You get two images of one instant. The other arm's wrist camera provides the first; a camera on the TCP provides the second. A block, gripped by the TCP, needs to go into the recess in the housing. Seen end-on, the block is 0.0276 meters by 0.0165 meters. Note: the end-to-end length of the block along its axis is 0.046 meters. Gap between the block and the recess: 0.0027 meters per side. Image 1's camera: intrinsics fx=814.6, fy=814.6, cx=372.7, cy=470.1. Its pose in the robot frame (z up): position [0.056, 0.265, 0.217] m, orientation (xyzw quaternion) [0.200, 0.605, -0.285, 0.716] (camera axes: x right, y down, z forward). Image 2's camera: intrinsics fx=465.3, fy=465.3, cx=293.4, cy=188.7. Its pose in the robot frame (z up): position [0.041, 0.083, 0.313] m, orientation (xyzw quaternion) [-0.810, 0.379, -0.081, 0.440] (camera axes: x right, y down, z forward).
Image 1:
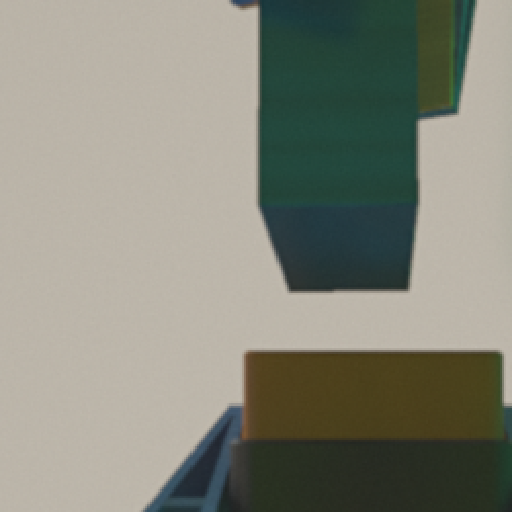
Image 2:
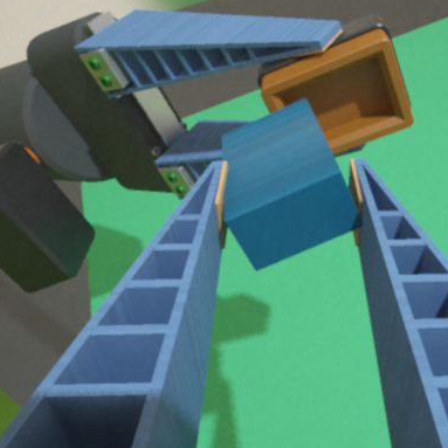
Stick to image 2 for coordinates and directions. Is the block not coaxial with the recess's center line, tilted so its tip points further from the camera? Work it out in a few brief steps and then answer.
Tip at (274, 139)
30 mm back along its center line: (287, 188)
If it were straight, that would be at (272, 195)
The difference has a component of 4.7 px nearer to the camera
At about 3.24 px/mm, that's 4.7 / 3.24 = 1.5 mm
Its rear end leans asin(1.5 / 30) = 3° that way, so its tip points further from the camera
Final answer: Yes
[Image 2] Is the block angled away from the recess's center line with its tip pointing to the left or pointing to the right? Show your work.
Tip at (274, 139)
30 mm back along its center line: (287, 188)
If it were straight, that would be at (272, 195)
The difference has a component of 15.4 px to the right
At about 3.93 px/mm, that's 15.4 / 3.93 = 3.9 mm
Its rear end leans asin(3.9 / 30) = 7° that way, so its tip points to the left
Final answer: Left
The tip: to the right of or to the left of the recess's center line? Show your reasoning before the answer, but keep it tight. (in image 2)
Tip at (274, 139), recess at (339, 108)
Gap along the axis ≈ 11.1 mm
Pushed straight in, it lands at (275, 122)
Its miss has a component of 65.1 px to the left
Scale that way ≈ 3.08 px/mm
Offset = 65.1 / 3.08 = 21.1 mm
Final answer: Left
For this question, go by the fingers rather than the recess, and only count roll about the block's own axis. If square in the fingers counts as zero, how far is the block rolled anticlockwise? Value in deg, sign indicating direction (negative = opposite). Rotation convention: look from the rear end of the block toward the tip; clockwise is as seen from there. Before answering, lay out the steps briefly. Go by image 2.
Across its tip, its midline runs from (234, 157) to (315, 120)
Square in the fingers, that would run from (229, 142) to (318, 136)
So it's rolled about 22° anticlockwise
Final answer: 22
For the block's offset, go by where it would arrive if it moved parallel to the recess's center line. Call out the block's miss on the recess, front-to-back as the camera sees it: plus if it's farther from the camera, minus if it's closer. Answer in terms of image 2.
+2.9 mm
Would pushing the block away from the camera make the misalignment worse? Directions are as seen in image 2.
Yes
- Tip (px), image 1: (344, 255)
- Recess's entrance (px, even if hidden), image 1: (373, 365)
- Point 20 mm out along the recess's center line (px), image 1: (373, 225)
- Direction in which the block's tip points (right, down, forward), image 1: [0.01, 0.99, -0.10]
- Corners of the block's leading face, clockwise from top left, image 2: (221, 135), (305, 97), (324, 142), (245, 177)
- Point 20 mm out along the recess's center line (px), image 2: (345, 138)
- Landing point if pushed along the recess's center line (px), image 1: (344, 349)
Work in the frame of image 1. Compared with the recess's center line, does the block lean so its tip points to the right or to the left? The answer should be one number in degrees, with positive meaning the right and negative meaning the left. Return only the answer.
0
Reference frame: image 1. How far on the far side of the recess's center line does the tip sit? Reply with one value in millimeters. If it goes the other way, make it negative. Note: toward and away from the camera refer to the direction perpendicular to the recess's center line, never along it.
-21.0
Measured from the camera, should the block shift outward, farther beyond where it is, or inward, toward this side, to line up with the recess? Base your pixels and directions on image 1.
Outward
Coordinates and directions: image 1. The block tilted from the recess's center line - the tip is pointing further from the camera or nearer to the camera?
Nearer
